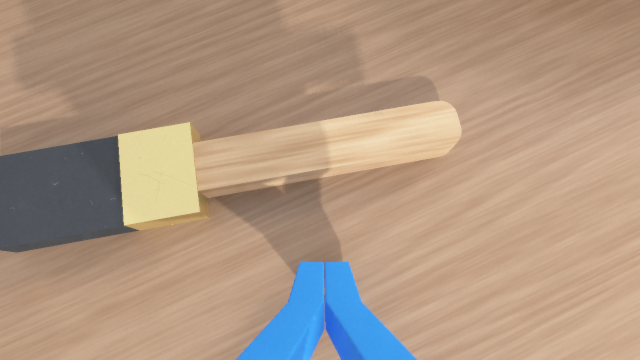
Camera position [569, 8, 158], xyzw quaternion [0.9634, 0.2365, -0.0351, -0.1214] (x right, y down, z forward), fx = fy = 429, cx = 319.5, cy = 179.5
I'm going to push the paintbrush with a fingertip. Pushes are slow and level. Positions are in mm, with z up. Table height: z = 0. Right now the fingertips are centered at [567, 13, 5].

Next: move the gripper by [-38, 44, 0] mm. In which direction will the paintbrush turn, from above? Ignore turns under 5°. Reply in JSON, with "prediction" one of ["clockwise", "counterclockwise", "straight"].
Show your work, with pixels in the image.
The push goes from [324, 274] to [290, 122].
In the image, it goes mostly up.
The center of mass is at [204, 170].
The push's line passes right of the center of mass.
Pushing up, right of the center of mass, turns it counterclockwise.
Answer: {"prediction": "counterclockwise"}
